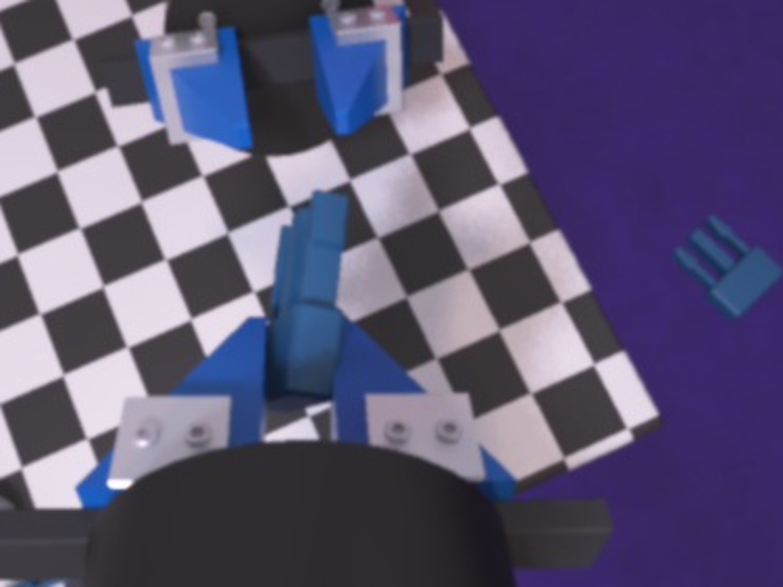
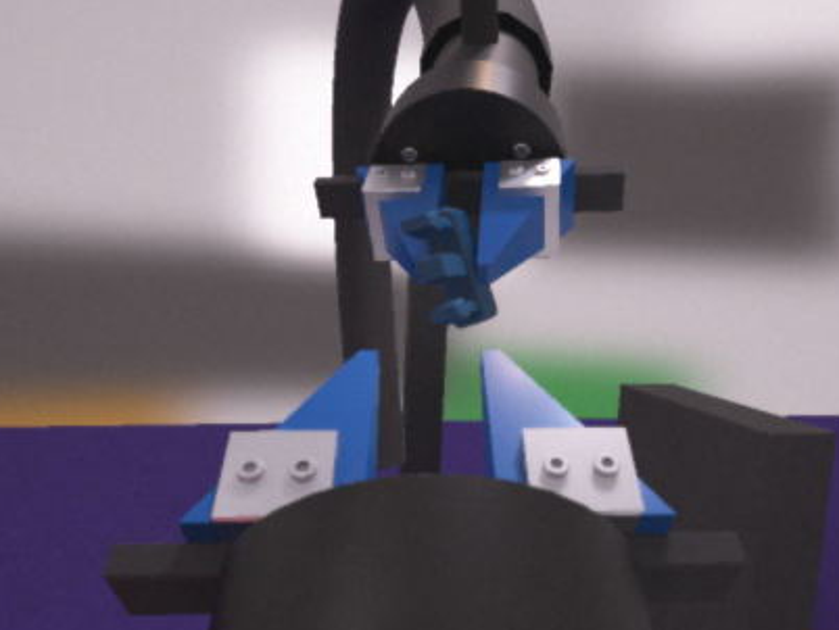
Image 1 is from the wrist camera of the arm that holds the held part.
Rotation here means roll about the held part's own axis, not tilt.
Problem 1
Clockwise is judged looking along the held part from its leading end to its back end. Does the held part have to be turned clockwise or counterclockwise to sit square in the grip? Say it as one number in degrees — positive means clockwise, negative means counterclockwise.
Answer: 17

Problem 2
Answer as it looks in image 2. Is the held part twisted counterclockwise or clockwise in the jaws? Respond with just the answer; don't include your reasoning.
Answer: counterclockwise

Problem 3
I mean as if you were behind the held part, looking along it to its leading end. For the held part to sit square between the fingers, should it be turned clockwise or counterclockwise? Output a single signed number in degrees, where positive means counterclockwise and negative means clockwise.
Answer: 17
